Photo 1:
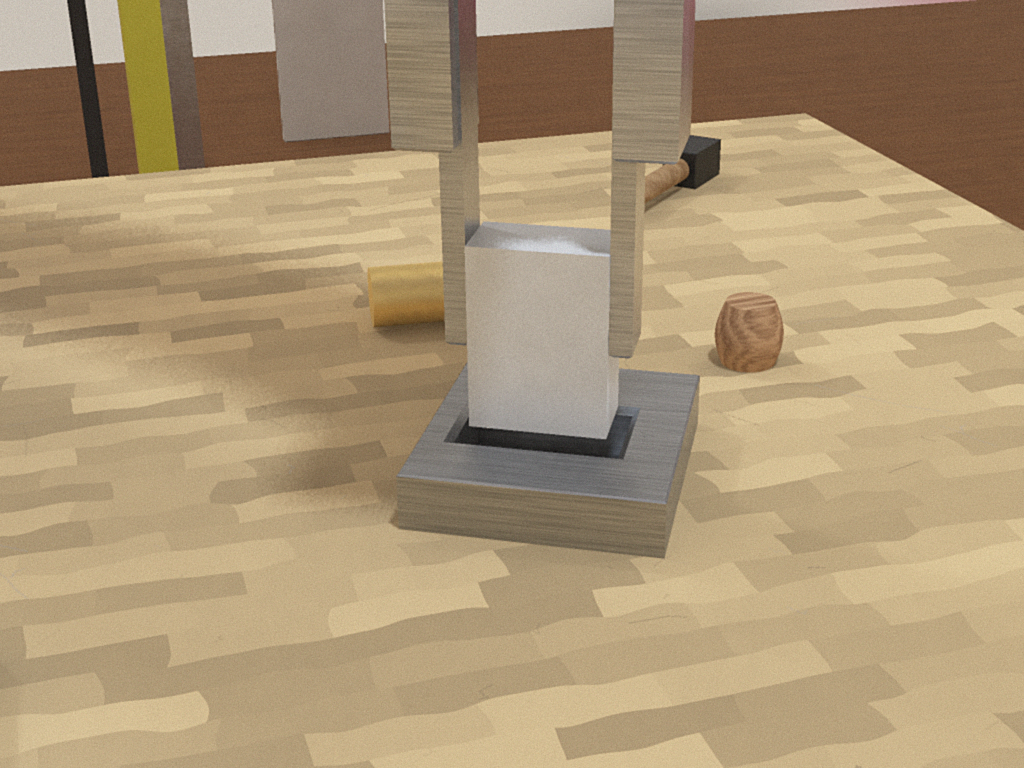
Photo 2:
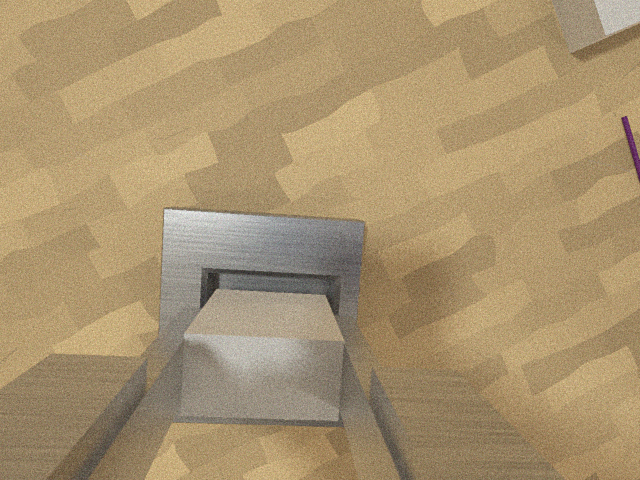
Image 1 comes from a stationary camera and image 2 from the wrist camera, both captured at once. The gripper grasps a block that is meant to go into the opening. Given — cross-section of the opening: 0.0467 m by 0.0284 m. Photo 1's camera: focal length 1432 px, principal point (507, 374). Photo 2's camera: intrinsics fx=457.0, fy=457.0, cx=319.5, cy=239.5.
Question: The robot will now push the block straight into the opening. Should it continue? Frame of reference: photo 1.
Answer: Yes. It's lined up and straight, so push it straight in.
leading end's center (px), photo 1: (544, 416)
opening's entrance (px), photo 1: (543, 424)
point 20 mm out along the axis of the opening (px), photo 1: (543, 360)
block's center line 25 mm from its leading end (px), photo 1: (544, 335)
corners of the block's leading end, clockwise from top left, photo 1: (486, 394), (617, 406), (606, 439), (469, 426)
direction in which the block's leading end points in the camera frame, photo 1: [0.01, 0.90, 0.43]
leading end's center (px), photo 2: (269, 320)
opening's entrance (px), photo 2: (269, 315)
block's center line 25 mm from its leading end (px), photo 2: (267, 341)
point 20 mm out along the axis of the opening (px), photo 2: (268, 331)
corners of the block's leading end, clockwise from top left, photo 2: (216, 288), (325, 295), (321, 350), (213, 345)
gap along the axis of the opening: 2.0 mm
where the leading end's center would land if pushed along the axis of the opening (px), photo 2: (269, 318)
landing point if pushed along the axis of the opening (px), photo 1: (544, 422)

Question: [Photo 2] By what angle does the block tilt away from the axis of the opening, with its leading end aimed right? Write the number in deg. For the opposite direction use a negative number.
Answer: 0

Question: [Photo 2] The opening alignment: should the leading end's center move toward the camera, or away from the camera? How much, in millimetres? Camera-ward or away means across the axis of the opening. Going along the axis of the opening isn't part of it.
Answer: 1.2 mm toward

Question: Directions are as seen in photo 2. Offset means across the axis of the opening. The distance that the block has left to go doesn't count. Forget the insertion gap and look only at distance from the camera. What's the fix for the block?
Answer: Move it toward the camera.
